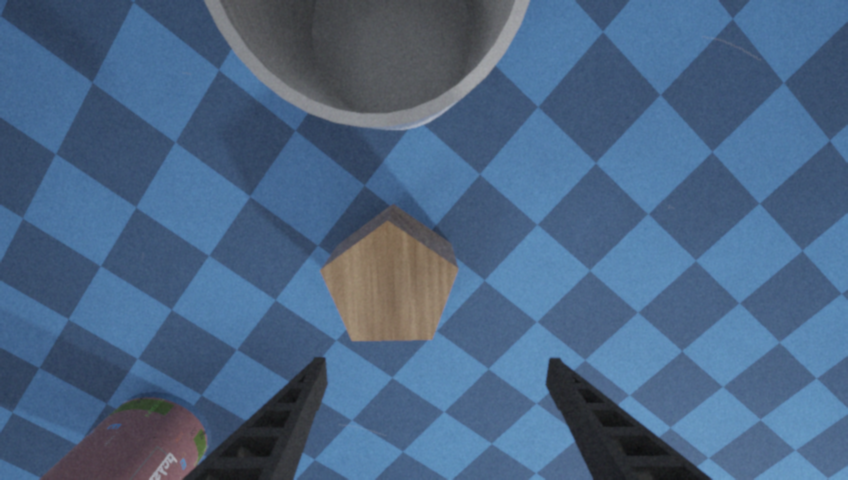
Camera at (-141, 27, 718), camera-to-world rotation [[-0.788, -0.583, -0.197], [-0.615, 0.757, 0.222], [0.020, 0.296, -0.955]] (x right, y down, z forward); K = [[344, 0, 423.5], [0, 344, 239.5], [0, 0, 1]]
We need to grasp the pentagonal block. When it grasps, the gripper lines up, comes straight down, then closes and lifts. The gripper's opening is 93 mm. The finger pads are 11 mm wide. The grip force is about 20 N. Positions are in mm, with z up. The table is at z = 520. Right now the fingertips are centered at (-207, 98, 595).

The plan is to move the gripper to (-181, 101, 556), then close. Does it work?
Yes

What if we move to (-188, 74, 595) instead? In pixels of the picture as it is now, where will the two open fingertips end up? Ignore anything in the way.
(320, 306) and (553, 308)

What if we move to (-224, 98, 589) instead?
(363, 381) and (569, 381)

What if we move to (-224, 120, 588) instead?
(335, 412) and (534, 412)

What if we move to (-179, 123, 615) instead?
(210, 413) and (464, 413)

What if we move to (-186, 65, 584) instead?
(336, 275) and (555, 277)

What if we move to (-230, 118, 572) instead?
(354, 391) and (535, 391)

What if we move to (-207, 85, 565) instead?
(356, 313) and (543, 314)
